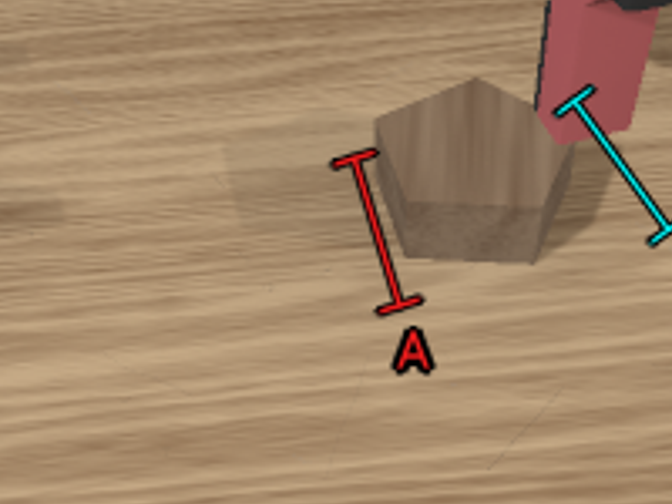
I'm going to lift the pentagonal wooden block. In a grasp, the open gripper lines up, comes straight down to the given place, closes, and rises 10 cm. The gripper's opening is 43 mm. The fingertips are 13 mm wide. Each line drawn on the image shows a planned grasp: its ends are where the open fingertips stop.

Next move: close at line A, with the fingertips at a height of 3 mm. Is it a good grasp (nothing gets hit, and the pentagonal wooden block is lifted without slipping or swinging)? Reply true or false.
false
